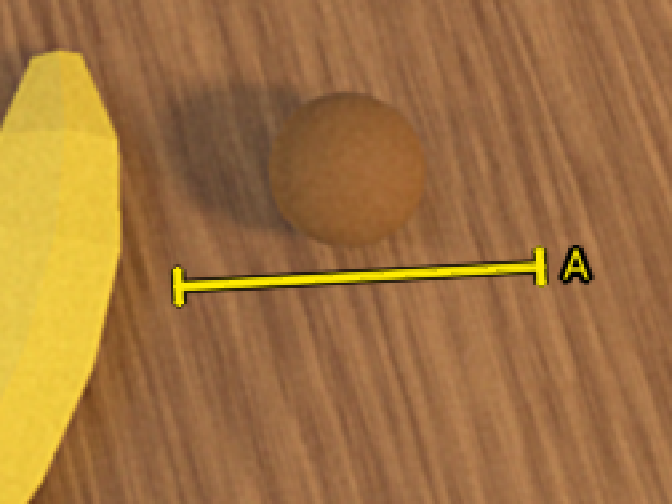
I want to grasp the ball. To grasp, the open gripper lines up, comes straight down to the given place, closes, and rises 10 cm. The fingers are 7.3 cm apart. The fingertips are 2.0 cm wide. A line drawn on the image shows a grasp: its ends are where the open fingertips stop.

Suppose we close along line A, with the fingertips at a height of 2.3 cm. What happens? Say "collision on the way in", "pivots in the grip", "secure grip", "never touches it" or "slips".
slips
